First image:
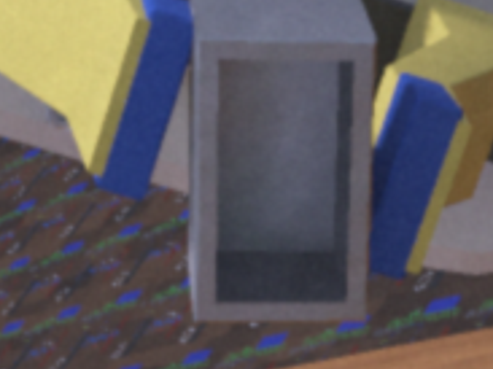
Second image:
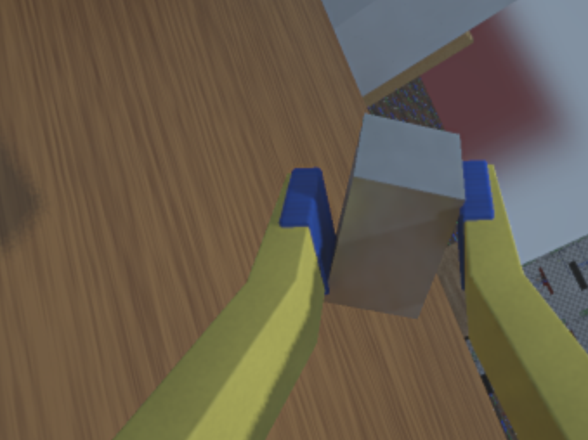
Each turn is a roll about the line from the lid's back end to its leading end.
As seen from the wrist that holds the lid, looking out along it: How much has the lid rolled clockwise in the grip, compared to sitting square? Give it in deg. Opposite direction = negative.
18
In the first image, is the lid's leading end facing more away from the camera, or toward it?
Toward
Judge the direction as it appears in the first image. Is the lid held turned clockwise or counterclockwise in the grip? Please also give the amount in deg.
Counterclockwise, 18°
